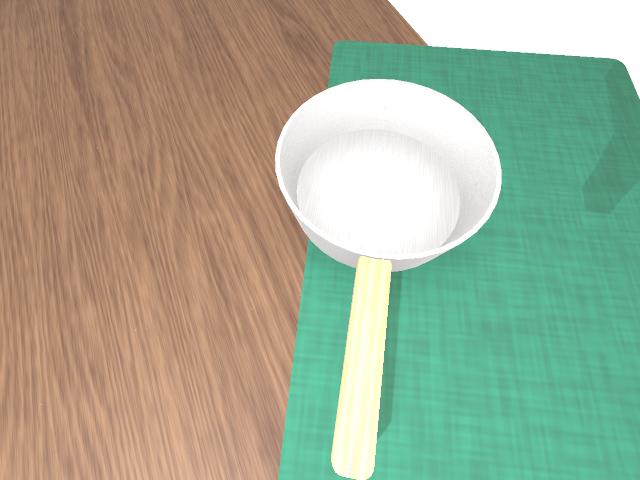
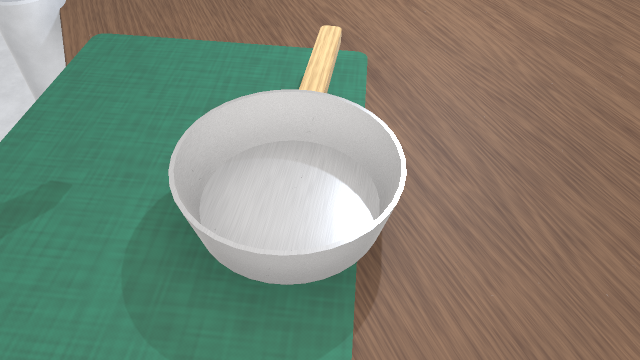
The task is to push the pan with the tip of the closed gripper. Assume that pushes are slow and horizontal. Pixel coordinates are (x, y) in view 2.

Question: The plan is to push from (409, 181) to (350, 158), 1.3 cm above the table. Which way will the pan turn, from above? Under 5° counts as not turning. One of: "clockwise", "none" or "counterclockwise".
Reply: counterclockwise
